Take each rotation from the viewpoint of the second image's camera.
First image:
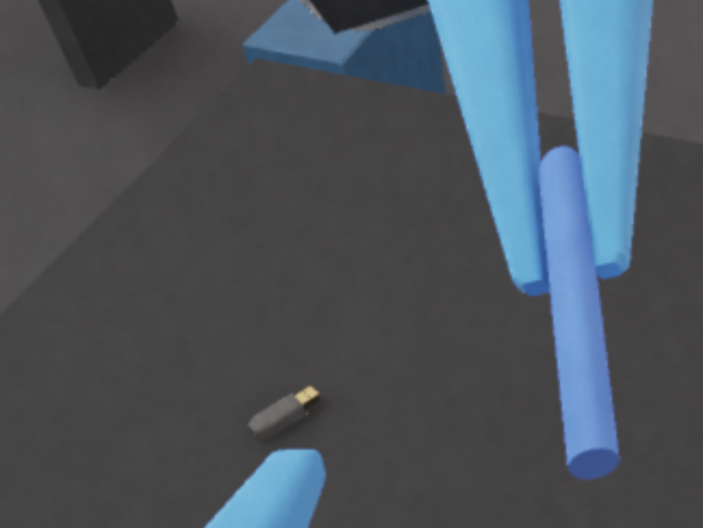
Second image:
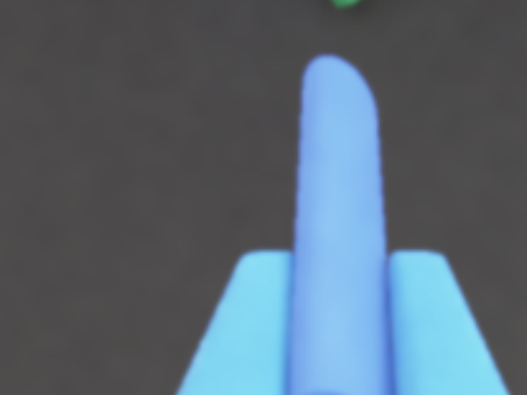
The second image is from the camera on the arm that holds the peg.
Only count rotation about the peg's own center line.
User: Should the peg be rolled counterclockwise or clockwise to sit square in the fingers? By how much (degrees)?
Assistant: 20.7° clockwise

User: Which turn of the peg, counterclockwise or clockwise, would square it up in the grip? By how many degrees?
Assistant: 20.7° clockwise
